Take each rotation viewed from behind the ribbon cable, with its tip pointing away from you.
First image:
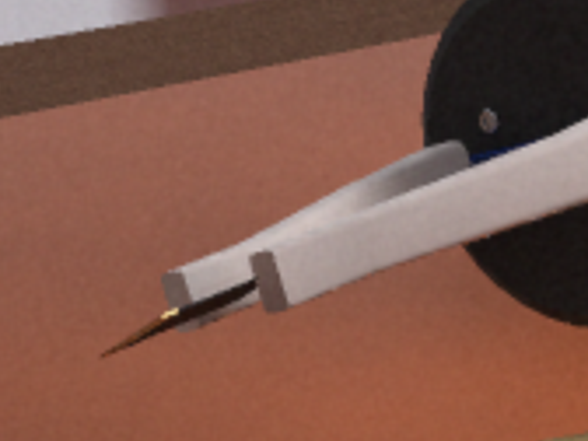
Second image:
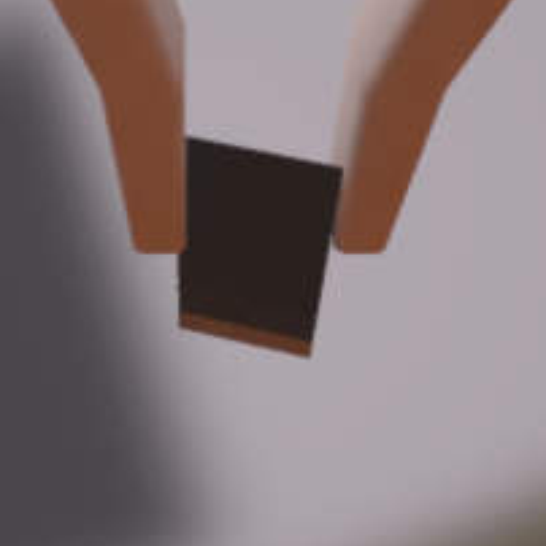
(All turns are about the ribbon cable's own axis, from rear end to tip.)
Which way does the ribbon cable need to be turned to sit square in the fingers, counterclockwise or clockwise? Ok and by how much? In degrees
15° counterclockwise
